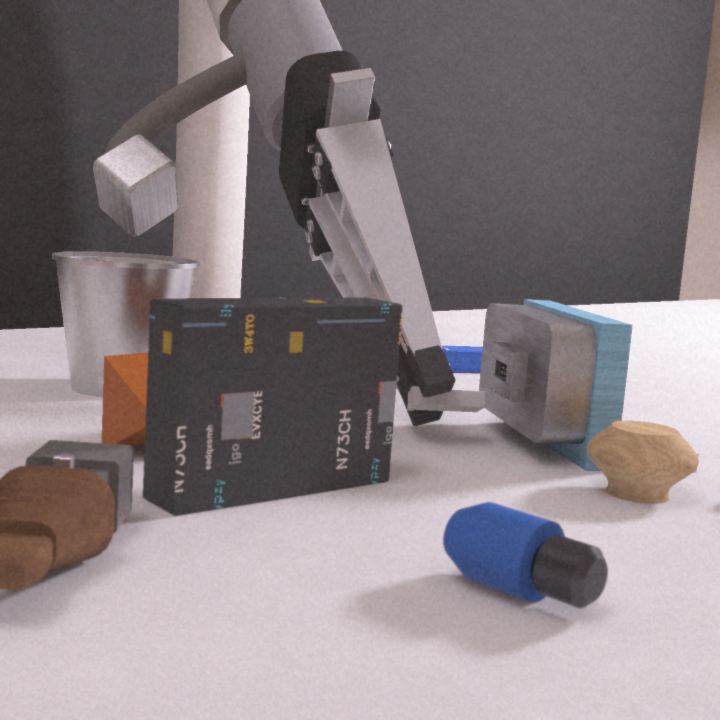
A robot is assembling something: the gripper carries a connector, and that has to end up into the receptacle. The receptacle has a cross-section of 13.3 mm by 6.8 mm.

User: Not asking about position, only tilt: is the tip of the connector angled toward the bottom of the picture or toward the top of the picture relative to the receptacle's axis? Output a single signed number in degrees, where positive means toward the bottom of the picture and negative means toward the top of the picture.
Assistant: 1

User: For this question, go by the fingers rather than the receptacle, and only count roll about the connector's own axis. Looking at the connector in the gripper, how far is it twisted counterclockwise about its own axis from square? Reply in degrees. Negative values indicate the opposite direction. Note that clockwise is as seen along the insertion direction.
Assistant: -20

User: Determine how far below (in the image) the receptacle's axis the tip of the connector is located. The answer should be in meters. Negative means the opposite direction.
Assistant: 0.0123

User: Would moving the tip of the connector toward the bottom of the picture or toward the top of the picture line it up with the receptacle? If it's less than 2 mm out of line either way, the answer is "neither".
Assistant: up

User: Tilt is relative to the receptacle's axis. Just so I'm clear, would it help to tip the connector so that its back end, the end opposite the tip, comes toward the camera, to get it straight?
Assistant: Yes

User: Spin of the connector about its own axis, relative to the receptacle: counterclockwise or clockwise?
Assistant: counterclockwise

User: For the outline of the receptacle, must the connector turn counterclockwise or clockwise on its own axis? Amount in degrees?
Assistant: clockwise, 20°

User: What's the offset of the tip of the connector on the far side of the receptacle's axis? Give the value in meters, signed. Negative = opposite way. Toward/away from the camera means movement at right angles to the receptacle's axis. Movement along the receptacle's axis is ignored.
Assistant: 0.0050

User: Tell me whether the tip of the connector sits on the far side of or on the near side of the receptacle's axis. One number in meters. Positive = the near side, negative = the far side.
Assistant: -0.0050

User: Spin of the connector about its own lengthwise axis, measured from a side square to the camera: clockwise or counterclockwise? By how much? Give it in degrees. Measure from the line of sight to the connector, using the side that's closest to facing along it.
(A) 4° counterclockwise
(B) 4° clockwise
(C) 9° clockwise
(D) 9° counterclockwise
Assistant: D
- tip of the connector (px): (481, 402)
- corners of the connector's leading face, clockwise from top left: (477, 396), (485, 391), (485, 408), (477, 412)
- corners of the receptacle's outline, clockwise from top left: (496, 359), (507, 364), (505, 382), (494, 376)
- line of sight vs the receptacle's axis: 71°
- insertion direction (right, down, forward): [0.98, 0.04, 0.20]
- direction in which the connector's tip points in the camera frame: [0.99, 0.05, 0.11]
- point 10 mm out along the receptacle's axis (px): (475, 369)
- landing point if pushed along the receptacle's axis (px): (495, 402)
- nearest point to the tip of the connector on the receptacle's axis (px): (486, 370)
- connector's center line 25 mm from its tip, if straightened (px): (418, 399)
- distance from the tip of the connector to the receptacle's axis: 0.0133 m
